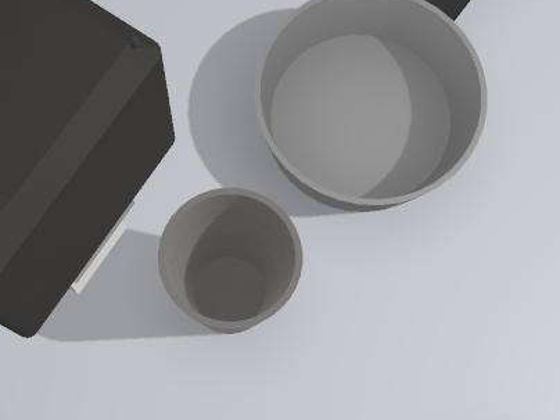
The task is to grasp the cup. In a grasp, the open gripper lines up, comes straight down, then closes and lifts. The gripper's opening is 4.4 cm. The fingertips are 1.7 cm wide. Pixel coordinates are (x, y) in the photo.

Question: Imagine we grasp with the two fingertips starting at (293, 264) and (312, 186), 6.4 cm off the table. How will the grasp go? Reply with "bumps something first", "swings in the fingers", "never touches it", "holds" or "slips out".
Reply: bumps something first
